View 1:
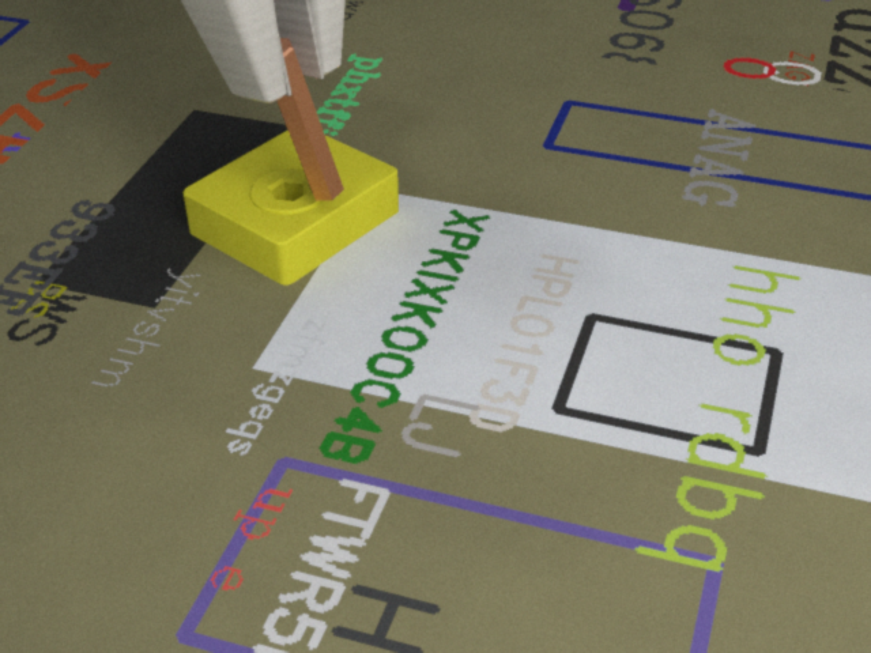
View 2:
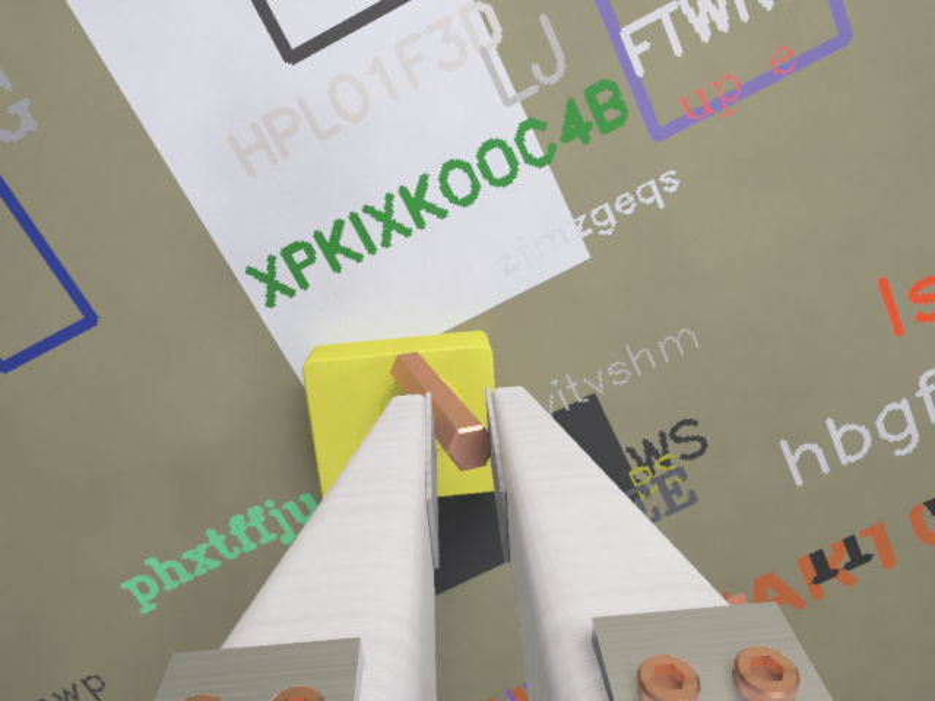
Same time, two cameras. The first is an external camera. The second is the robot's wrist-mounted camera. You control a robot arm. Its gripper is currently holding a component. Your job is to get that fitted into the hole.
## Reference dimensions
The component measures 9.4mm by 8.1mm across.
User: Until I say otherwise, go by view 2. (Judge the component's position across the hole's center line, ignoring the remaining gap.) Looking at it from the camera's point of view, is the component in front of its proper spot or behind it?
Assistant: front

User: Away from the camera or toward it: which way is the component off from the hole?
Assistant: toward

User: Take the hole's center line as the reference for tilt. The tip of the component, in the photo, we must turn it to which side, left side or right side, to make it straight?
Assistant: right

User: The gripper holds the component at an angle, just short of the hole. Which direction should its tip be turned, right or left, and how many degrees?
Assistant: Right, 15 degrees

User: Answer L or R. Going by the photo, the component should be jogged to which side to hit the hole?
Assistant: R

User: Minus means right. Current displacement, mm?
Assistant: 4 mm

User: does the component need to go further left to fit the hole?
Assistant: no
